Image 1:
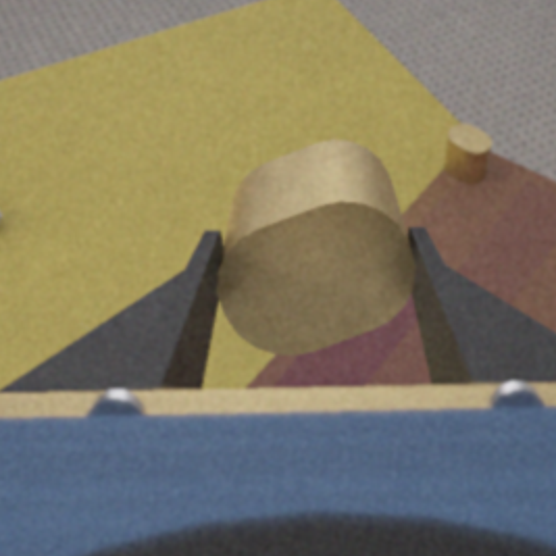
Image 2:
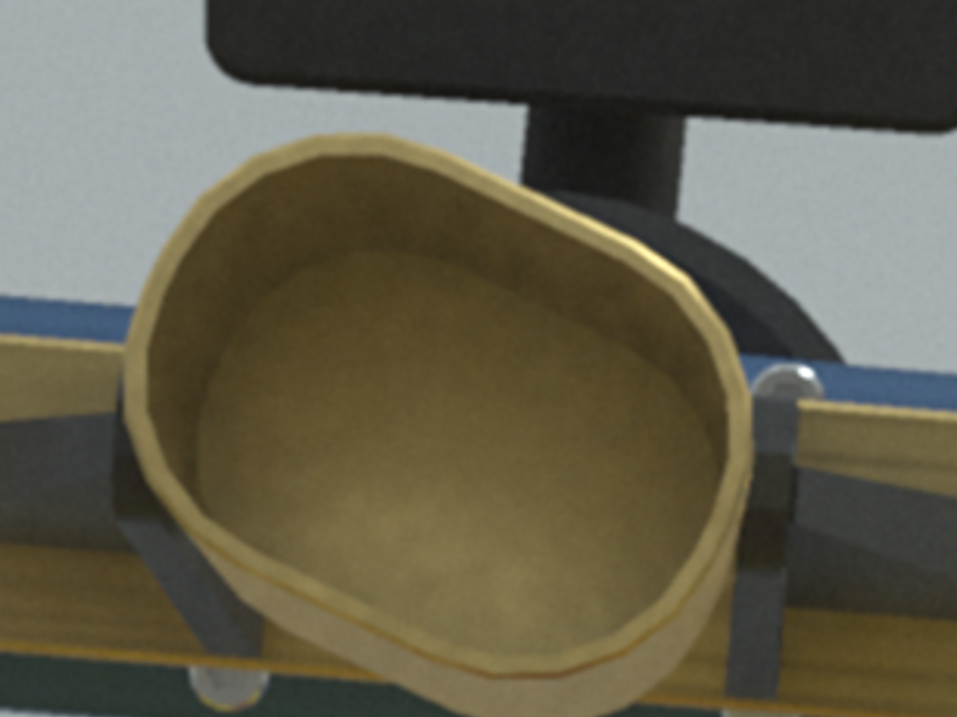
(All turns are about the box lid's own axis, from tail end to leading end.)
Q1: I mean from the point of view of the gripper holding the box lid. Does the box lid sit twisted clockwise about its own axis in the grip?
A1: No
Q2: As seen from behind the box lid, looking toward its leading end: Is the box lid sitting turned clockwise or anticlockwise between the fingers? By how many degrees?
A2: 21° anticlockwise
